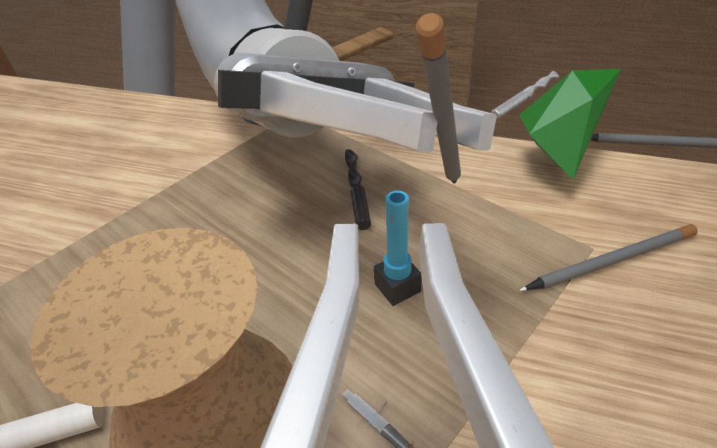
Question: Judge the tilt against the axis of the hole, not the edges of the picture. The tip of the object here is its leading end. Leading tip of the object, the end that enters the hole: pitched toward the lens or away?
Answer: Away
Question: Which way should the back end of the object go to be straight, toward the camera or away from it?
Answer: Away from the camera, by 31°.
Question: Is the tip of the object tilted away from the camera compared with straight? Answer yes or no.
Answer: yes
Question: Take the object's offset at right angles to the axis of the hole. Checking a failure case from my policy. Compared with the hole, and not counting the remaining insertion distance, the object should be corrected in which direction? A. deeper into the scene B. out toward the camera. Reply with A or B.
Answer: B
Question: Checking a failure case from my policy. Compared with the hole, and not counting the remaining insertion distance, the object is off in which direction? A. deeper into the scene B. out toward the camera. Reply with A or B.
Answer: A
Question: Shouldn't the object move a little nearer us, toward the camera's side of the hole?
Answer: Yes
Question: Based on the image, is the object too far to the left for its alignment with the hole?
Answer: No
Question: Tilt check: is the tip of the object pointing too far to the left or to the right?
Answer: right
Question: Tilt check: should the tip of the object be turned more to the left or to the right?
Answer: left
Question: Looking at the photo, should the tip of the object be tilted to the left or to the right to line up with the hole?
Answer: To the left.
